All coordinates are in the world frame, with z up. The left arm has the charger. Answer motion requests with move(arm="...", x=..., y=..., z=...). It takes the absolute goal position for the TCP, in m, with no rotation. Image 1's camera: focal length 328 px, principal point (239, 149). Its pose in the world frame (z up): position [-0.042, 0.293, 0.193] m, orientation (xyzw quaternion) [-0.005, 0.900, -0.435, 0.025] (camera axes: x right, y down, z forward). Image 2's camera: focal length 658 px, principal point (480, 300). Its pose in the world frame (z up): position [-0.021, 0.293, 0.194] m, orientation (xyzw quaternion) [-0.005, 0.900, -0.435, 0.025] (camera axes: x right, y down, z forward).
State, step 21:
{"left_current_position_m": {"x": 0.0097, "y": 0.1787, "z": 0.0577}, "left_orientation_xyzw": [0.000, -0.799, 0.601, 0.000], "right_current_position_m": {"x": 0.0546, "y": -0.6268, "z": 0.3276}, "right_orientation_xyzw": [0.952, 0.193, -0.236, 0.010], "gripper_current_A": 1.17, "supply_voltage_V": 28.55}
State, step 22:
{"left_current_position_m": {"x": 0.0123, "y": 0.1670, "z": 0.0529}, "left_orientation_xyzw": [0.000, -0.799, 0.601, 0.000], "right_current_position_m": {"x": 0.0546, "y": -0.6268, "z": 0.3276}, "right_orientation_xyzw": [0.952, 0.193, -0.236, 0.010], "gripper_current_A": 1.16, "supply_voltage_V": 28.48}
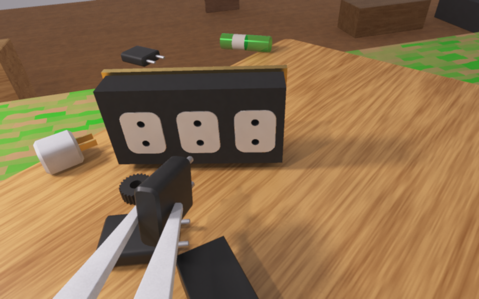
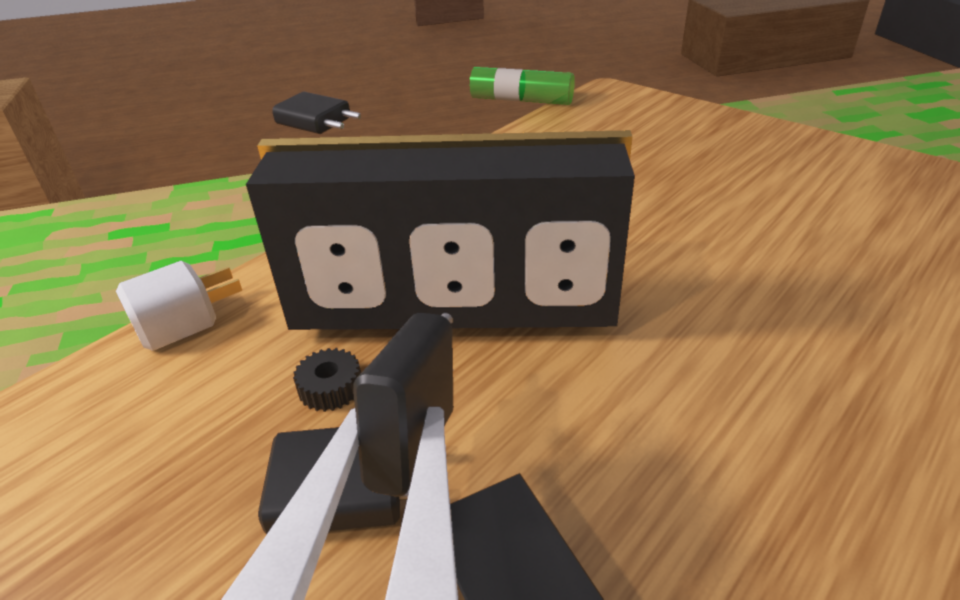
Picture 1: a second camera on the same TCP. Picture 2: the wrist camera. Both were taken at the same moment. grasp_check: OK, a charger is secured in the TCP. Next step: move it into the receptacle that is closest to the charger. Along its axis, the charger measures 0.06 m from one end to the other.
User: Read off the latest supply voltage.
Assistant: 28.48 V
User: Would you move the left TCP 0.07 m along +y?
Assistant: move(arm="left", x=0.0123, y=0.2370, z=0.0529)
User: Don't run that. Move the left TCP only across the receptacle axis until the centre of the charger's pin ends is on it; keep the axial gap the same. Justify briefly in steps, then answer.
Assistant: Now at {"x": 0.0123, "y": 0.1670, "z": 0.0529}
Move by {"x": 0.0010, "y": 0.0000, "z": -0.0014}
x: 0.0123 + 0.0010 = 0.0133
y: 0.1670 + 0.0000 = 0.1670
z: 0.0529 - 0.0014 = 0.0515
So: move(arm="left", x=0.0133, y=0.1670, z=0.0515)
